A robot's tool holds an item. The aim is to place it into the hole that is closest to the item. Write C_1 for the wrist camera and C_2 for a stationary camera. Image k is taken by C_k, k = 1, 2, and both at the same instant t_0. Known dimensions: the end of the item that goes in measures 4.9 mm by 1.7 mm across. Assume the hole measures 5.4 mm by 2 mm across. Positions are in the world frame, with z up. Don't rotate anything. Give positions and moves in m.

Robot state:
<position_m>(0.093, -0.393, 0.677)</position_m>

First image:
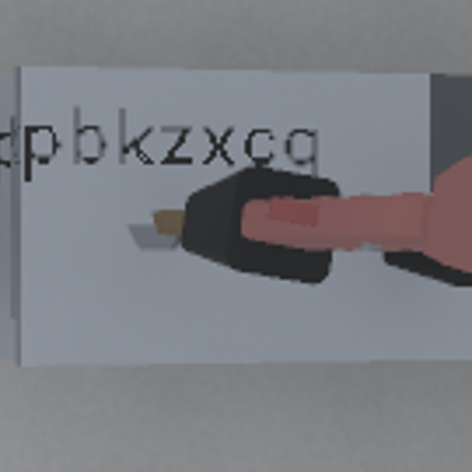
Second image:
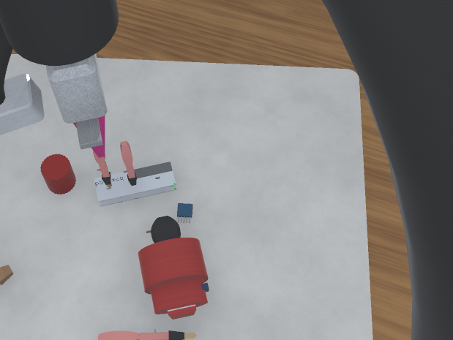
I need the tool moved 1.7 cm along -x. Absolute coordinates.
(0.076, -0.393, 0.677)
